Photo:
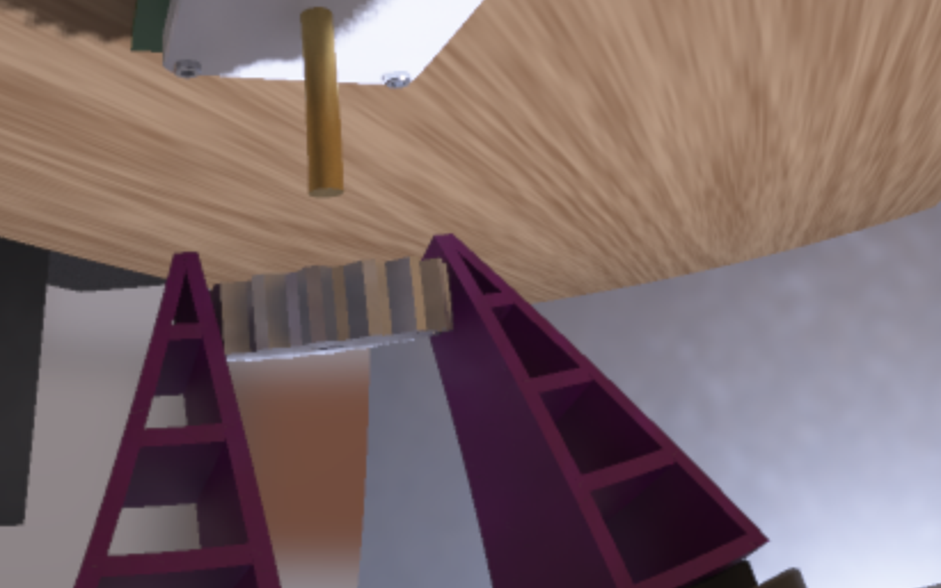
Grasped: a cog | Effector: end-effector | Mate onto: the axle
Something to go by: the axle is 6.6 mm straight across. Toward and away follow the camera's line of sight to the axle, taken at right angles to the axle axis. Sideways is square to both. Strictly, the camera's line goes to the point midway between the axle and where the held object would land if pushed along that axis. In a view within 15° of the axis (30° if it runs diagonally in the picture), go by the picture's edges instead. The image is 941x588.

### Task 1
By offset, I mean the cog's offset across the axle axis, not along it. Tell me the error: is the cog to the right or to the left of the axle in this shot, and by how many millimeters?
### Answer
To the left, 1.4 millimeters
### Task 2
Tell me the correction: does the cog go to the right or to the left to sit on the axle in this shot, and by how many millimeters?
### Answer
To the right, 1.4 millimeters
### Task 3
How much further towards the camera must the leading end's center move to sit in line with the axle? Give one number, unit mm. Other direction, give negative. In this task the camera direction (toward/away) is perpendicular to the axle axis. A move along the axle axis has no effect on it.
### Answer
-2.0
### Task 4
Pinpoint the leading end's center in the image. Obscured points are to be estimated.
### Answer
[319, 283]
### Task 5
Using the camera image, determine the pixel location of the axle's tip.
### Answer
[326, 193]
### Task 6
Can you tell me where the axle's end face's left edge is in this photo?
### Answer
[308, 194]
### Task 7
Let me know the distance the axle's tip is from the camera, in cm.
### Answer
15.3 cm
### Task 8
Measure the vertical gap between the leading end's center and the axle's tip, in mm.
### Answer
16.8 mm
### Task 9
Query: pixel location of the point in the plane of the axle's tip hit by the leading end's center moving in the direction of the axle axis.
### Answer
[318, 190]
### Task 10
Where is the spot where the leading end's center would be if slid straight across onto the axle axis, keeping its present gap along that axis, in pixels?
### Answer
[327, 285]
